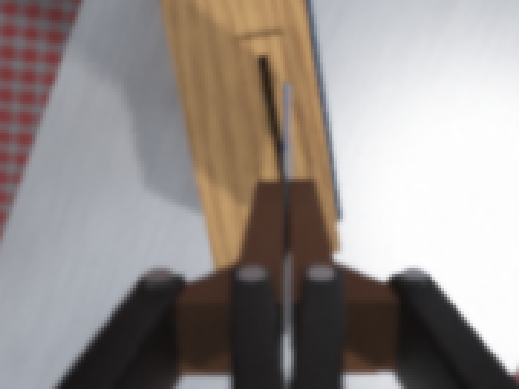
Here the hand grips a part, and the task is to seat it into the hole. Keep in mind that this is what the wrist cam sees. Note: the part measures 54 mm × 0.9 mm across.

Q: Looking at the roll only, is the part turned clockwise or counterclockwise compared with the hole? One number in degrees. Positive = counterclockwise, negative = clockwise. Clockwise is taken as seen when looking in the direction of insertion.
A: -9

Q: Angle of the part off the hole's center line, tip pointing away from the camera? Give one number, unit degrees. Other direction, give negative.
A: 12

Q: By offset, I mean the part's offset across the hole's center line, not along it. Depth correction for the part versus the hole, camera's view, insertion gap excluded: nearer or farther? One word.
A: nearer

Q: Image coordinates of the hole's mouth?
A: (276, 138)

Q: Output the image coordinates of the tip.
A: (290, 169)

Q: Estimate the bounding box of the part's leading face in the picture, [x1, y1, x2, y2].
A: [288, 89, 292, 248]

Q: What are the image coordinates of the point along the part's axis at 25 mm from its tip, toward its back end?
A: (289, 178)

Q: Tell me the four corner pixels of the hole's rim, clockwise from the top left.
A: (257, 56), (267, 54), (294, 216), (285, 218)

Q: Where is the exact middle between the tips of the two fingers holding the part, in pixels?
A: (286, 207)

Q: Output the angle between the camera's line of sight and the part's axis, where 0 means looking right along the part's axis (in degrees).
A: 6 deg

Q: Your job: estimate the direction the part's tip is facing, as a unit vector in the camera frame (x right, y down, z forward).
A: [0.02, -0.09, 1.00]

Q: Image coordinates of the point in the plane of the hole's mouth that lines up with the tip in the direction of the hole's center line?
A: (290, 160)

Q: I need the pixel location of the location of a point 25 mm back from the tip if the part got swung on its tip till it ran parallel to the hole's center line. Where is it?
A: (290, 195)

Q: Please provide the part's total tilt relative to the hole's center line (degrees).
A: 12 deg

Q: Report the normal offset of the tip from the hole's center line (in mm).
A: 8.8 mm
